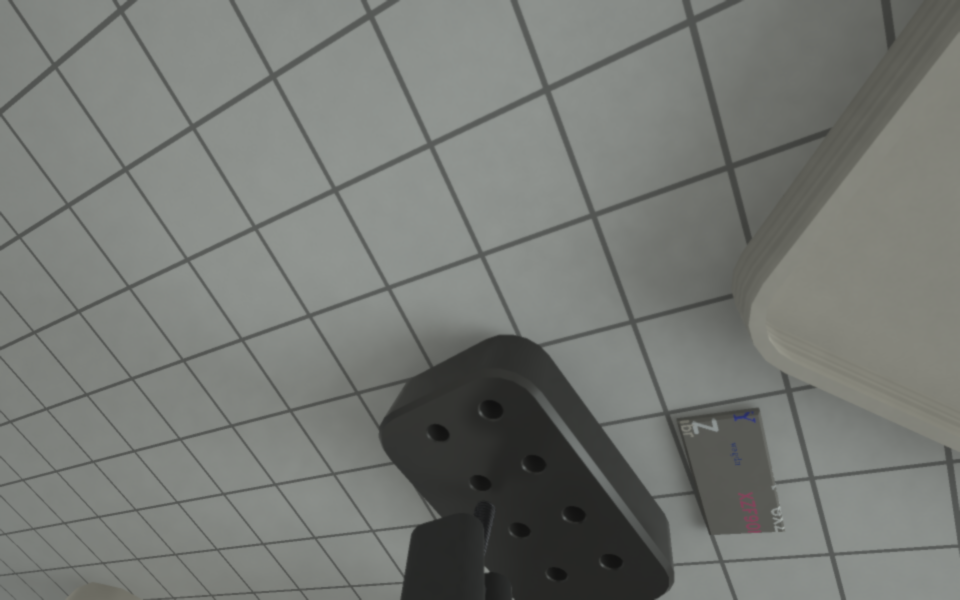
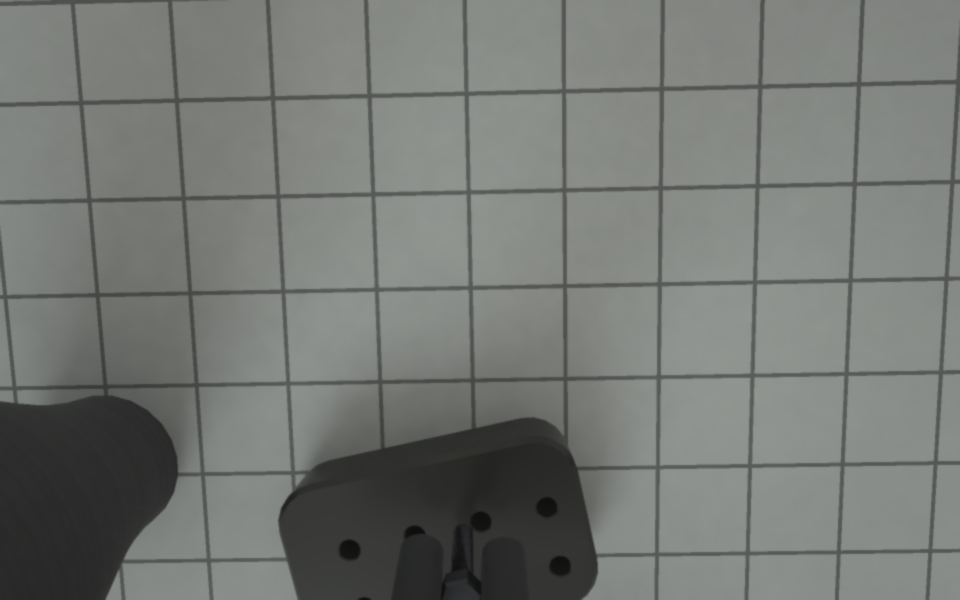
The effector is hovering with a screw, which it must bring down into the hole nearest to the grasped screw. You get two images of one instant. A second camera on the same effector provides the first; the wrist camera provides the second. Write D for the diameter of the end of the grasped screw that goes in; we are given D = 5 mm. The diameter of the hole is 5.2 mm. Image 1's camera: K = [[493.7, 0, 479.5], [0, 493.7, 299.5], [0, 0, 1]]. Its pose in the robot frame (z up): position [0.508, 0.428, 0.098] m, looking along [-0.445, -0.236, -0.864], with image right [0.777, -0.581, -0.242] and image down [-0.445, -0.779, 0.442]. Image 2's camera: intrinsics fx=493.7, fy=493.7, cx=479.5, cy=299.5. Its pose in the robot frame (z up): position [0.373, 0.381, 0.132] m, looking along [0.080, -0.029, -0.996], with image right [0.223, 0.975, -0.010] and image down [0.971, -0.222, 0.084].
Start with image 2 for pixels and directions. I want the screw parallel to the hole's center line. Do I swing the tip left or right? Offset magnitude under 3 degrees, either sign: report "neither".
neither
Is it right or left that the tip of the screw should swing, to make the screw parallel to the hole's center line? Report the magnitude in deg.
1.2 degrees right
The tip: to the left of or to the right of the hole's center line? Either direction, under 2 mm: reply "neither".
Left
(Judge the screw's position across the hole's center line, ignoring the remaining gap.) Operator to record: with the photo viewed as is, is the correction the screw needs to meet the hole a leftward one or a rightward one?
Rightward
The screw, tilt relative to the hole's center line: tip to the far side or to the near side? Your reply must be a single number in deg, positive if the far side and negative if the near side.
-1.5
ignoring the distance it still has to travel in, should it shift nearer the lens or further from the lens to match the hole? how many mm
nearer the lens, 0.8 mm
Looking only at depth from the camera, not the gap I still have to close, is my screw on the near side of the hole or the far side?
It's on the far side.
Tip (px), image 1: [485, 507]
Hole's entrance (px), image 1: [480, 484]
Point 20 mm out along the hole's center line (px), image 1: [456, 559]
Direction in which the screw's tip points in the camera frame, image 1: [0.23, -0.42, 0.88]
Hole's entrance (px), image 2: [480, 522]
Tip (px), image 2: [463, 532]
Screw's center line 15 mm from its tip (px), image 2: [461, 573]
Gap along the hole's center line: 3.4 mm
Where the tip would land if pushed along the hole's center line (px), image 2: [464, 524]
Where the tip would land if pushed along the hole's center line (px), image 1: [489, 496]
